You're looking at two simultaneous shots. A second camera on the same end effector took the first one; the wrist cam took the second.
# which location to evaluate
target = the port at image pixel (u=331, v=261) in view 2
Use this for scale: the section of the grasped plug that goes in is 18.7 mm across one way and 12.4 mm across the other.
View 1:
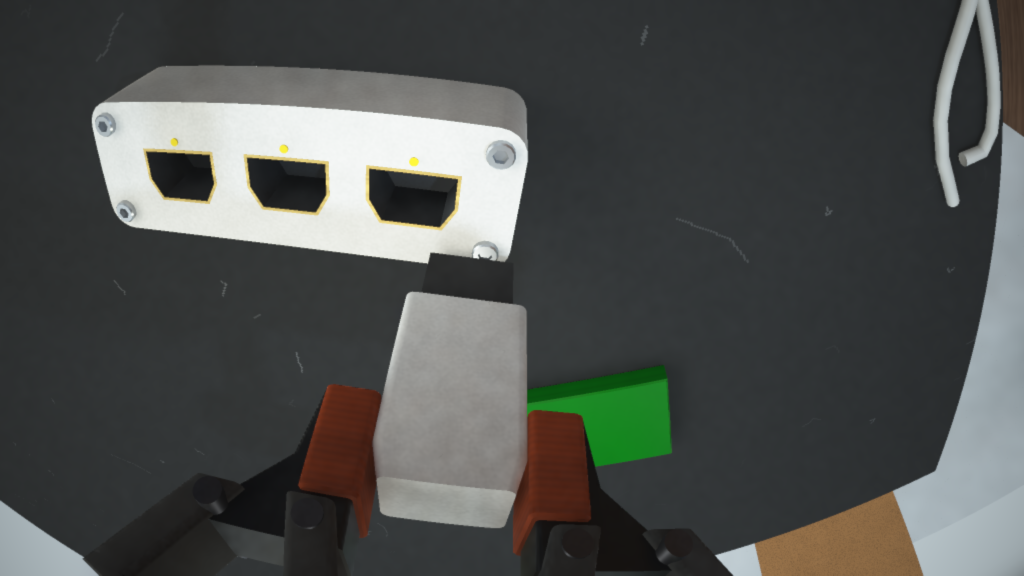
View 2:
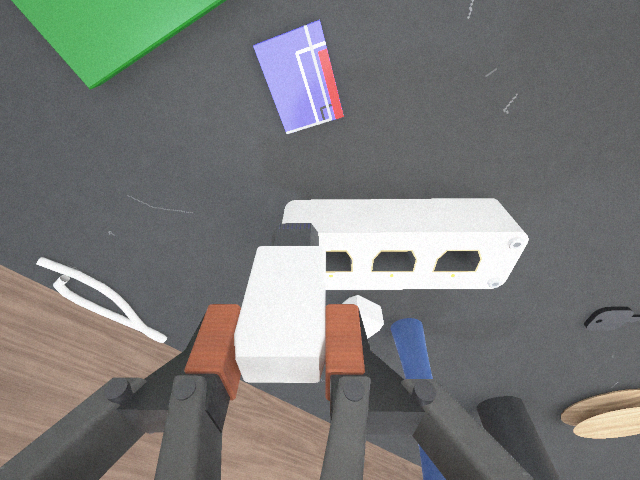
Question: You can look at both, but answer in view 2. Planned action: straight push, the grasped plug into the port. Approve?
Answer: Not yet. Shift the grasped plug 15.6 mm right and 16.7 mm away from the camera. Then push it straight in.
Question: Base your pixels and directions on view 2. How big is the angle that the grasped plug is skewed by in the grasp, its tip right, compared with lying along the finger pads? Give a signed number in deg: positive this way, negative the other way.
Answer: 0
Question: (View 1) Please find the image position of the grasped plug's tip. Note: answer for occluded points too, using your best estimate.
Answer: [469, 278]
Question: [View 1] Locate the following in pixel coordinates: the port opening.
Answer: [411, 199]
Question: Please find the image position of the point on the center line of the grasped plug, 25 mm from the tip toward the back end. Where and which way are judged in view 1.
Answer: [459, 358]
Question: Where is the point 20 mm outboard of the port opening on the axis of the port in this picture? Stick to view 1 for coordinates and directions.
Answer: [393, 254]
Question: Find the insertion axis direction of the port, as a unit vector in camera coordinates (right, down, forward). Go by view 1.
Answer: [0.01, -0.64, 0.77]
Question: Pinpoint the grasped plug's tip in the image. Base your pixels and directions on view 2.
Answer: [295, 235]
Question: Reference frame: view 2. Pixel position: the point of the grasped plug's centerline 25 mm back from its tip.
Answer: [290, 280]
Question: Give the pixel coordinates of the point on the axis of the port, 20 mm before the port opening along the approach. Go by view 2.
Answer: [331, 296]
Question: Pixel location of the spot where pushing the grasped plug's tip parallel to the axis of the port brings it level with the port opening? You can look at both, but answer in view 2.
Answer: [296, 231]
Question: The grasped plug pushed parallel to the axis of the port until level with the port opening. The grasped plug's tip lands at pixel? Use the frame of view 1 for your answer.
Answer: [469, 272]
